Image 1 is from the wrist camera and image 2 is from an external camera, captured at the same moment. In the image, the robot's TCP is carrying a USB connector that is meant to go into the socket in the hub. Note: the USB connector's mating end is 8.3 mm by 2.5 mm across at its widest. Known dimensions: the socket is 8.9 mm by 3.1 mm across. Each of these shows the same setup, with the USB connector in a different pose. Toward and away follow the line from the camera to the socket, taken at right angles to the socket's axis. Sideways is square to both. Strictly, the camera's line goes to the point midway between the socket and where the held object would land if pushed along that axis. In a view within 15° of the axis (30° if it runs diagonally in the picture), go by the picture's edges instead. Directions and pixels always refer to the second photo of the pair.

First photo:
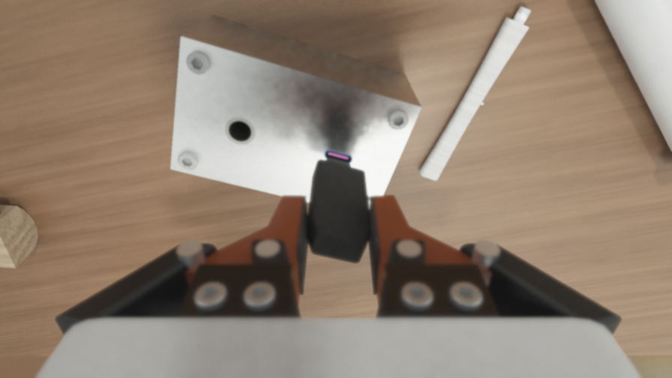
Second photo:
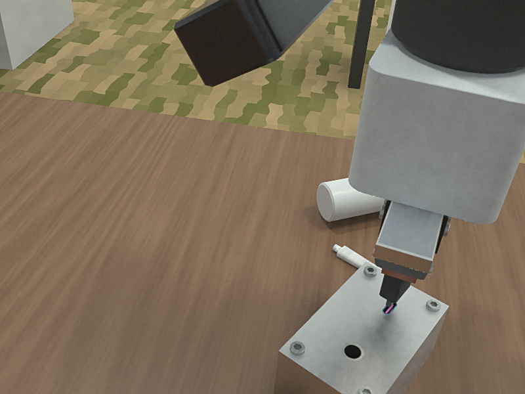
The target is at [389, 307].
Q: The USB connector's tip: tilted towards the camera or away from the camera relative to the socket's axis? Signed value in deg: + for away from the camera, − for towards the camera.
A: 0
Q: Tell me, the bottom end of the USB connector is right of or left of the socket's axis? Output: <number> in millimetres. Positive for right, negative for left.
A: 0.0
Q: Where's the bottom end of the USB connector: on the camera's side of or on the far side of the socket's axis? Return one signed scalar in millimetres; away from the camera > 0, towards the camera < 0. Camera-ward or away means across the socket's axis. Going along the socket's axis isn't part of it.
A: 0.0

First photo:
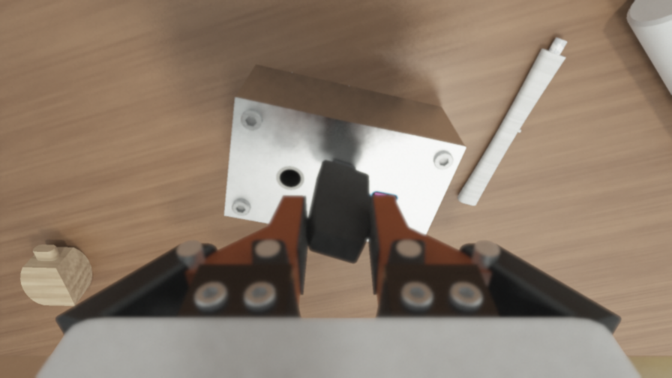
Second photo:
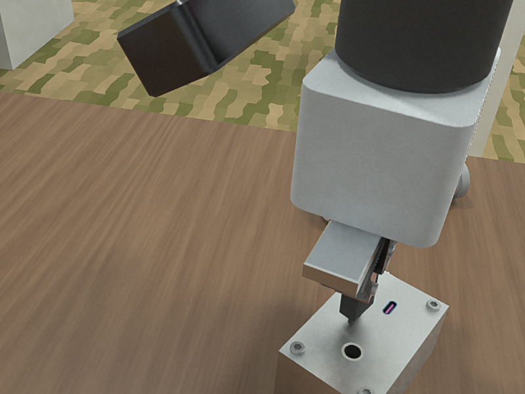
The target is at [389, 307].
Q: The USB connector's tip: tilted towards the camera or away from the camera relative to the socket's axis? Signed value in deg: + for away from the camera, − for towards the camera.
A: +3
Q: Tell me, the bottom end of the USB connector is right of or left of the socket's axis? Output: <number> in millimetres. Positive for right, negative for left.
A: -13.5
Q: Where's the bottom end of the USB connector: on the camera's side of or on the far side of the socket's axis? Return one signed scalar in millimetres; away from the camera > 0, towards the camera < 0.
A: -12.3

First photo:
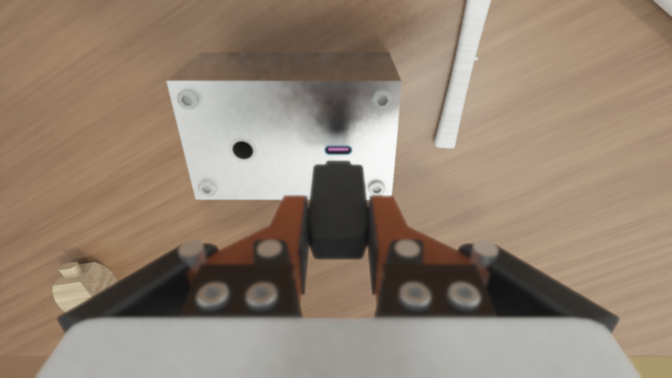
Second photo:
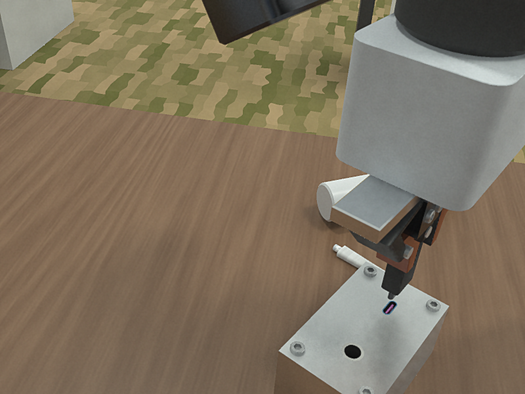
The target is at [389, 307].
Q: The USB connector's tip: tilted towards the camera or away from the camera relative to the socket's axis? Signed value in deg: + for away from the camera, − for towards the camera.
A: 0
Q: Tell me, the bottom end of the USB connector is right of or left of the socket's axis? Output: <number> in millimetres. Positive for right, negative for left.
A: 0.0
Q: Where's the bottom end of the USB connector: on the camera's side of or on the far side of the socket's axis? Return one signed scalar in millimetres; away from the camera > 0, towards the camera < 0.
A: 0.0

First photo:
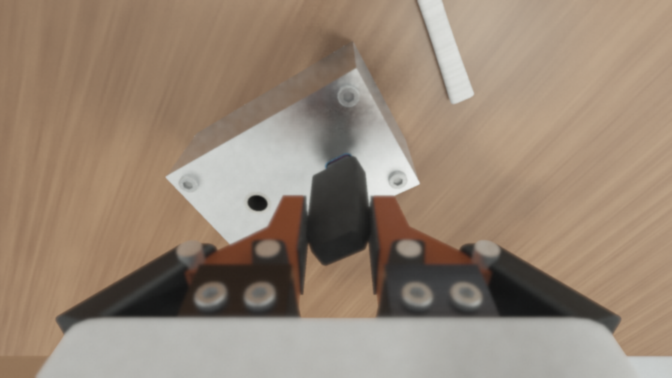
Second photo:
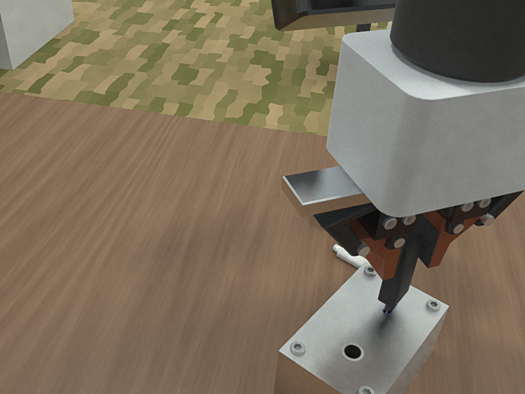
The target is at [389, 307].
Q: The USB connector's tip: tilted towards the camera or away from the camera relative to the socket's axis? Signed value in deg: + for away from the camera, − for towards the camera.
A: 0
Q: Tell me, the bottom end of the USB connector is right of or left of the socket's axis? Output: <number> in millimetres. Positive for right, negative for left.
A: -0.1
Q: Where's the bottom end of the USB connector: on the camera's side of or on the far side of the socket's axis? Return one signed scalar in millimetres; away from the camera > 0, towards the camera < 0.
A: +0.2

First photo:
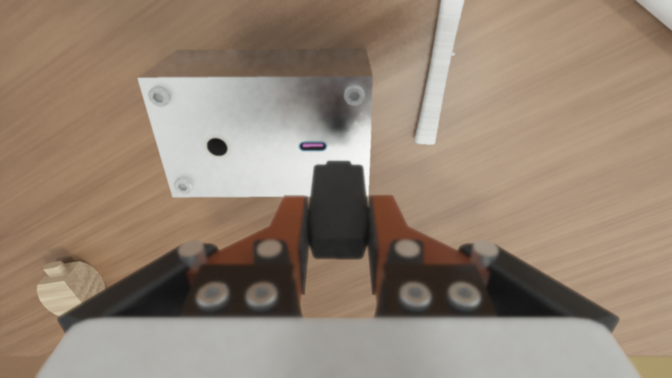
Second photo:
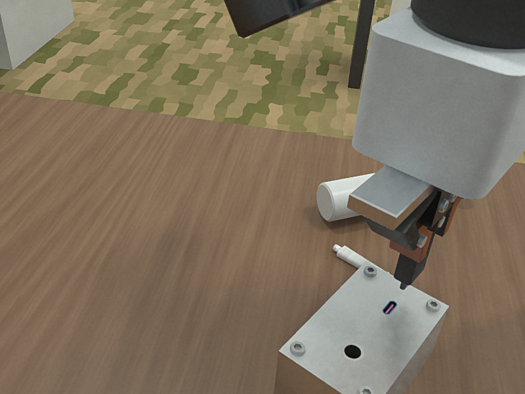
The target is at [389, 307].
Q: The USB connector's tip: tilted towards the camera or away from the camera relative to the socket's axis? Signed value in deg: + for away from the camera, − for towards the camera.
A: 0
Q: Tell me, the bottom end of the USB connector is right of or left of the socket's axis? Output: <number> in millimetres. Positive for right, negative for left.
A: +3.7
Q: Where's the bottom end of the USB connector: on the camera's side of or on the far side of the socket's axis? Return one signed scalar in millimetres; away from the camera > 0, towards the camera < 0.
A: +7.8

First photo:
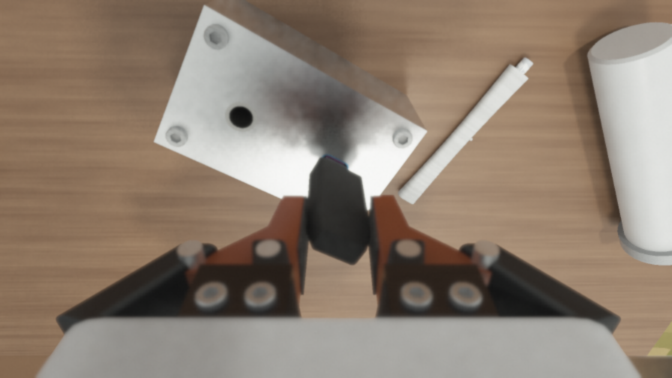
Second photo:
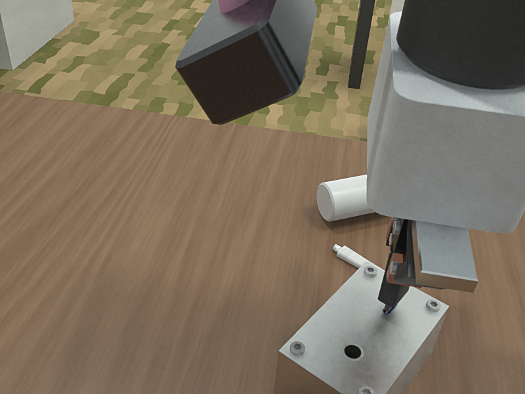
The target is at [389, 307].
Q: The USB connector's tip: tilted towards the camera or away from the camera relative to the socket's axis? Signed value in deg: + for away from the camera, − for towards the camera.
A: 0
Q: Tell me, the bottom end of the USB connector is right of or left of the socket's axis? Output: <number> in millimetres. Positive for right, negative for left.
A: -0.2
